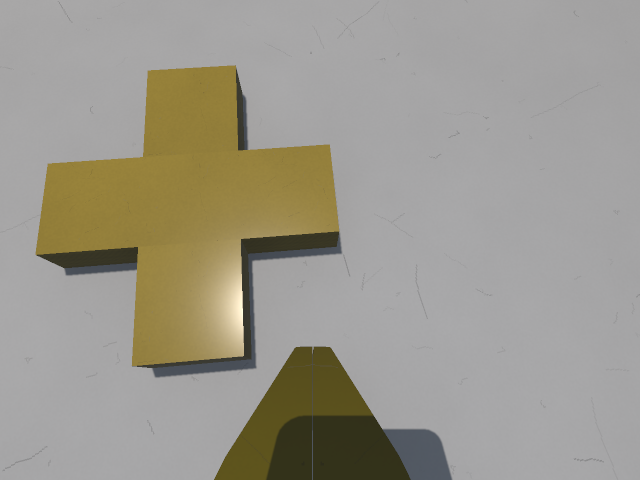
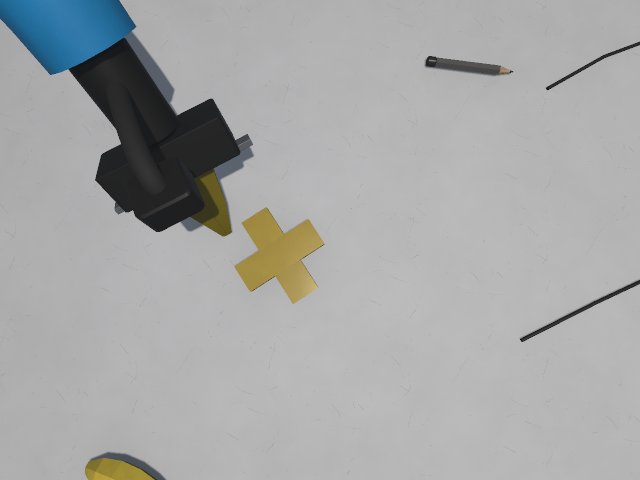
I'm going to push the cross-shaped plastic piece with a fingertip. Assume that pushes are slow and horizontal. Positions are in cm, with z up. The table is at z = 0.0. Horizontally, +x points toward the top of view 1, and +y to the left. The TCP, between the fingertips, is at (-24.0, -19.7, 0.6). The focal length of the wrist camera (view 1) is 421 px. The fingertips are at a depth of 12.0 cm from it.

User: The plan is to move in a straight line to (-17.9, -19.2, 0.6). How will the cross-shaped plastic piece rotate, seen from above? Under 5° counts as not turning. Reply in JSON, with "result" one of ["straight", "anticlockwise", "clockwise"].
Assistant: {"result": "anticlockwise"}
